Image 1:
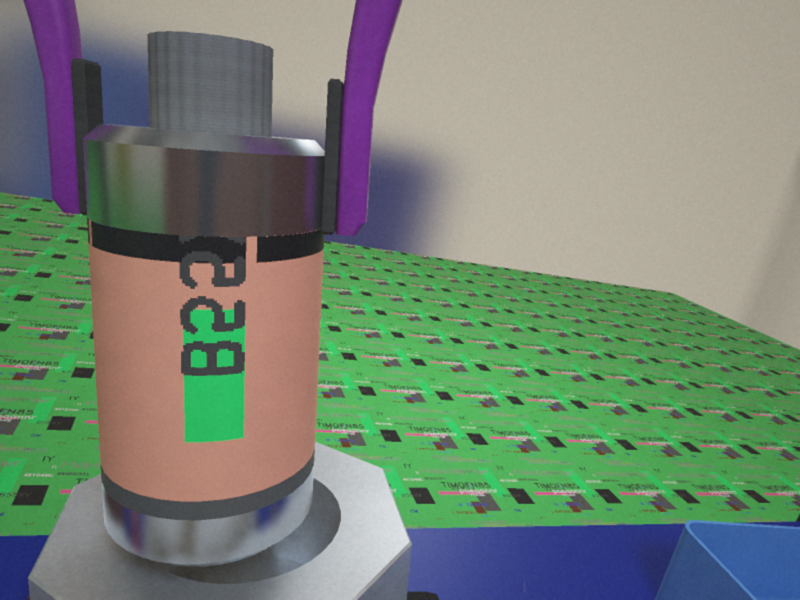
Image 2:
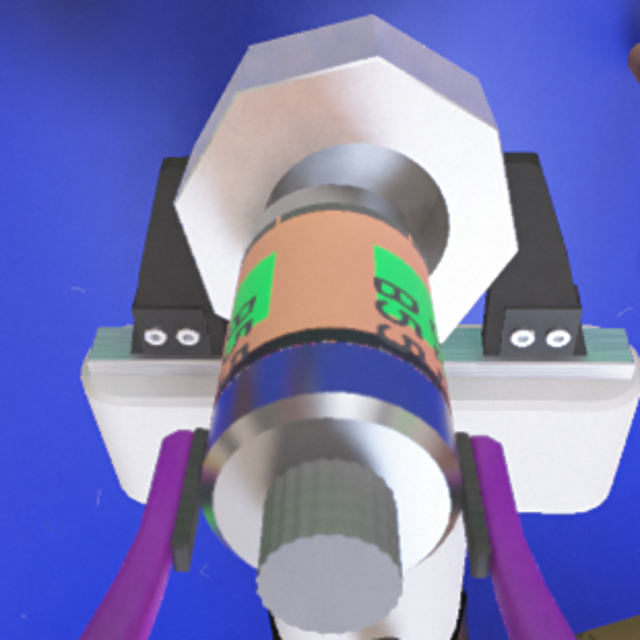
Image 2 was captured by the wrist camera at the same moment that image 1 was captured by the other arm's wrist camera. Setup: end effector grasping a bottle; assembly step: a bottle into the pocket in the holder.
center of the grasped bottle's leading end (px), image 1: (213, 507)
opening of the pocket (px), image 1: (244, 515)
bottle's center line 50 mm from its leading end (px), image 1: (212, 212)
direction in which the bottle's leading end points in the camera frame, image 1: [-0.08, 0.96, 0.25]
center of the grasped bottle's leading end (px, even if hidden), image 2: (333, 262)
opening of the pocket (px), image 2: (356, 231)
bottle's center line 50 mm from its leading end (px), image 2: (331, 446)
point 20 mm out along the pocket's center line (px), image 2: (358, 288)
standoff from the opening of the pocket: 4.0 mm
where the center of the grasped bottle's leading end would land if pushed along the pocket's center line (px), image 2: (333, 251)
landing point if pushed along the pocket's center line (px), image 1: (213, 528)
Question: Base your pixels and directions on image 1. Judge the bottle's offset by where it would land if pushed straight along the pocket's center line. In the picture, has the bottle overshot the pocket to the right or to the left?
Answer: It has overshot to the left.
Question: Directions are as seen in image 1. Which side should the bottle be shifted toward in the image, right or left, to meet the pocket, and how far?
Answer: Right, 5.2 mm
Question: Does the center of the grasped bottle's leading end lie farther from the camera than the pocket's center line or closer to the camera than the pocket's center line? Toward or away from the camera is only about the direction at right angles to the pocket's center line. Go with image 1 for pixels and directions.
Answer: closer
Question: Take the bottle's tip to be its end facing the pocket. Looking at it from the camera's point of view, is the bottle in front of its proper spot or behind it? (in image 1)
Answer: front
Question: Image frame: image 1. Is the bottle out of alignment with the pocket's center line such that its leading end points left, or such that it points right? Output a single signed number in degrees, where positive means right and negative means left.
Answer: 0
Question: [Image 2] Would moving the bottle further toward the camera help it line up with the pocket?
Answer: Yes
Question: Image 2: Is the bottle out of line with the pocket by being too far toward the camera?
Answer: No
